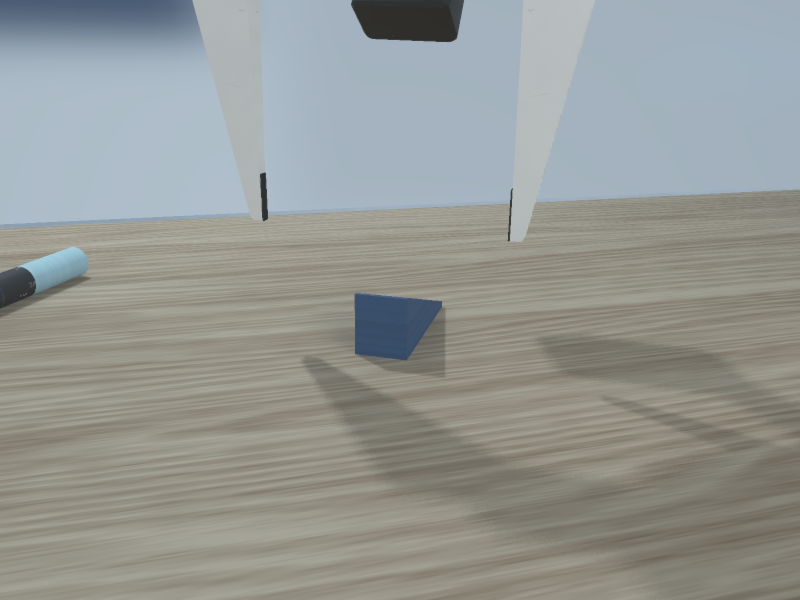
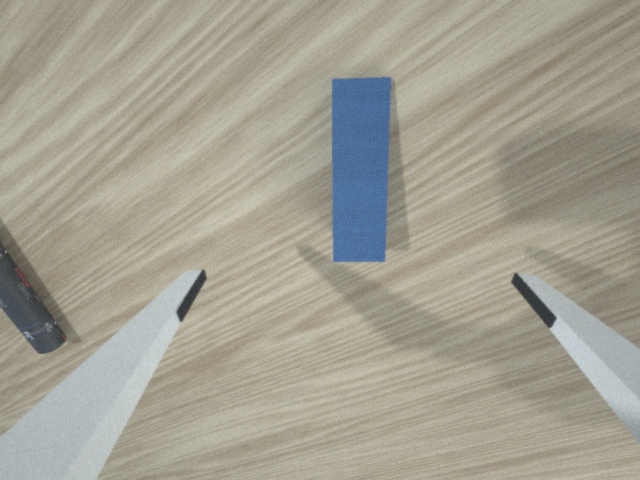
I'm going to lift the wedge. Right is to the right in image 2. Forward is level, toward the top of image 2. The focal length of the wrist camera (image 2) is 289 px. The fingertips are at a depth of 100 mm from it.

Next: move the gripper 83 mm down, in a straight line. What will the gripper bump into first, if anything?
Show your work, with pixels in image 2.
Path of the gripper's tip: (356, 275) to (345, 187)
Height above the table: 52 mm to -31 mm
After 52 mm, a finger hits the table at (457, 207).
Answer: The table
